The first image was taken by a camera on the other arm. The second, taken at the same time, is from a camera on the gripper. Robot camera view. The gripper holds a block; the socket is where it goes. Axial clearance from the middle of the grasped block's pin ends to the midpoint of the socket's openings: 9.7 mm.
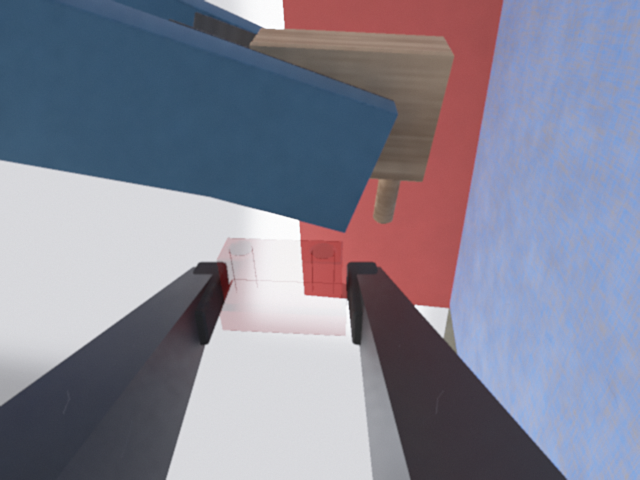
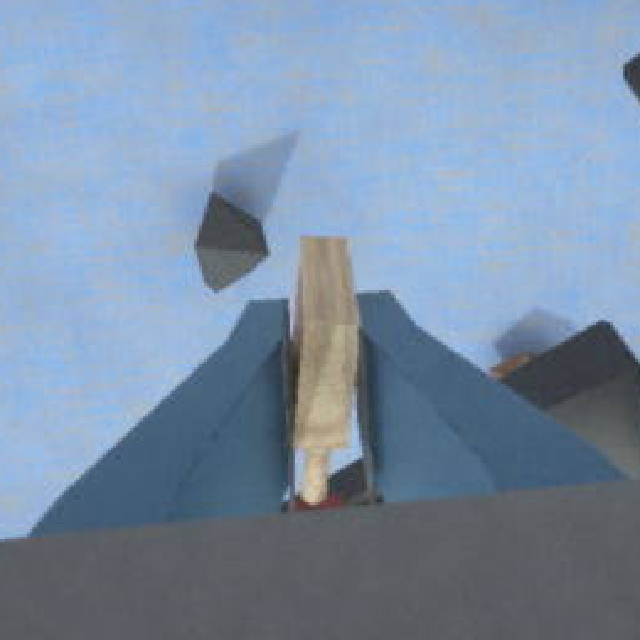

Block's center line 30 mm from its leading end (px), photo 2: (325, 312)
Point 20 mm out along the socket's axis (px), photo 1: (275, 173)
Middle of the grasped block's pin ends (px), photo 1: (338, 216)
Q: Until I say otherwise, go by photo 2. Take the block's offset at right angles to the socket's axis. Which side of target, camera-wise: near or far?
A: Far.
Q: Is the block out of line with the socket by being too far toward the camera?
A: No
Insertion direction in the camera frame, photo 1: [0.01, 0.83, 0.55]
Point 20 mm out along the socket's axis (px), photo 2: (310, 464)
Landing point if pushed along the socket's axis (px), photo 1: (337, 250)
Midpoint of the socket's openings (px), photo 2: (319, 558)
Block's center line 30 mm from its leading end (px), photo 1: (348, 84)
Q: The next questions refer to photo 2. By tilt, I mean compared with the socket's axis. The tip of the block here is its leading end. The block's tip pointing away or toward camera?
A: toward
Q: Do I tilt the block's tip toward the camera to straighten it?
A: No.
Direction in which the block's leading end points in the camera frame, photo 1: [-0.03, 0.73, 0.68]
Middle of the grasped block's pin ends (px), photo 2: (311, 458)
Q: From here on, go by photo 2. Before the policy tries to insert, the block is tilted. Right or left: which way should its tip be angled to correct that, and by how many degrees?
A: Right, 9.2 degrees
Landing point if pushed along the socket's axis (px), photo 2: (315, 500)
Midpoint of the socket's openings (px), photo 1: (281, 249)
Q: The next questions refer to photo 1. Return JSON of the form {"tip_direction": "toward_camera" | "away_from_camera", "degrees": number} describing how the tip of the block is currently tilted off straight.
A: {"tip_direction": "away_from_camera", "degrees": 9.3}
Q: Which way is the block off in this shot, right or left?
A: It's off to the right.
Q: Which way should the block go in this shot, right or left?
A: It should go left.
